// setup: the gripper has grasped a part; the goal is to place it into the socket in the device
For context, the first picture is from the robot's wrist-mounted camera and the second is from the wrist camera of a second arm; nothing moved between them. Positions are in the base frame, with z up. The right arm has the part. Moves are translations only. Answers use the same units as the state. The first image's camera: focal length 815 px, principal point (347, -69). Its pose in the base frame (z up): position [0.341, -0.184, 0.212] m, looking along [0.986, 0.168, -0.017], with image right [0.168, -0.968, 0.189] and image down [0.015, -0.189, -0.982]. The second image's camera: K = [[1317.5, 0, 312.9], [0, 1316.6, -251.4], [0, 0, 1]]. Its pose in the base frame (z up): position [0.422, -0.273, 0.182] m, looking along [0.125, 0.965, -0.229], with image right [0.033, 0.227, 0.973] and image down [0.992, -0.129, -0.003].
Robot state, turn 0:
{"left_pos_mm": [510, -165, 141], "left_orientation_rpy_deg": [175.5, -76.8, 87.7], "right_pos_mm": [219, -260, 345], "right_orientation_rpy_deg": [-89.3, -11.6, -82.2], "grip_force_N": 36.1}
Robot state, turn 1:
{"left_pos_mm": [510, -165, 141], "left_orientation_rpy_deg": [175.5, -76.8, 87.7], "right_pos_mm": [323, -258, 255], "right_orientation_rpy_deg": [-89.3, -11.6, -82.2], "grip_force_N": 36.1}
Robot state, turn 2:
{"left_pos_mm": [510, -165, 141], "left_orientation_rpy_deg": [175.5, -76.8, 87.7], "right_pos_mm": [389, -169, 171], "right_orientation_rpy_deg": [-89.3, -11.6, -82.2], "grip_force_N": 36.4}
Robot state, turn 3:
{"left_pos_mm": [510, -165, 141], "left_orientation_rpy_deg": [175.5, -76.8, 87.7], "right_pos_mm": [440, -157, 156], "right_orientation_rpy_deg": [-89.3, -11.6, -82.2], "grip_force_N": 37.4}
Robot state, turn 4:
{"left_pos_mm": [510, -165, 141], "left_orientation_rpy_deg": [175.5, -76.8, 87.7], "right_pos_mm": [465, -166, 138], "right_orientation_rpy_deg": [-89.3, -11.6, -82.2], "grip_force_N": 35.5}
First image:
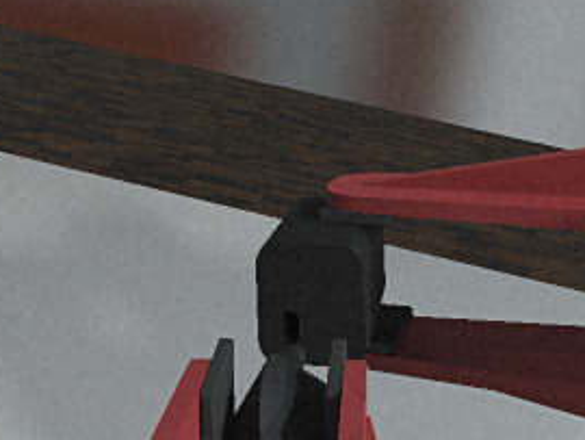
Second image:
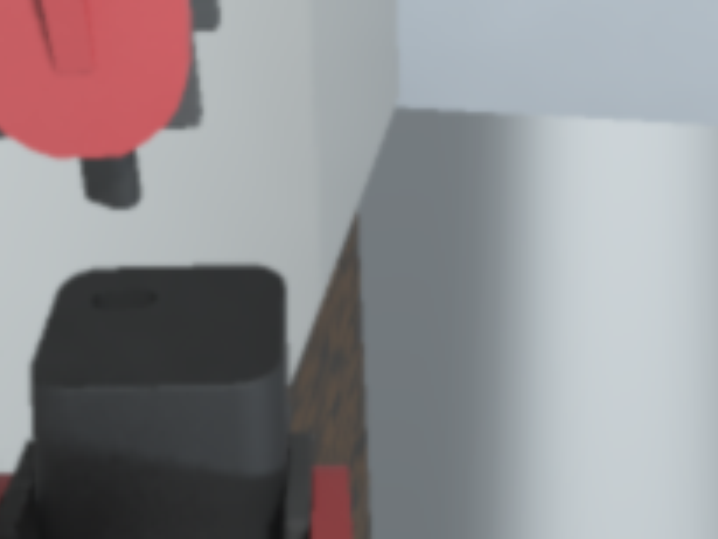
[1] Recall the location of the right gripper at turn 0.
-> [219, -260, 345]

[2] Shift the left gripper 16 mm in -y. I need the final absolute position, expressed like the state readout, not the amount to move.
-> [510, -181, 141]

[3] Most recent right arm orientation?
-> [-89.3, -11.6, -82.2]
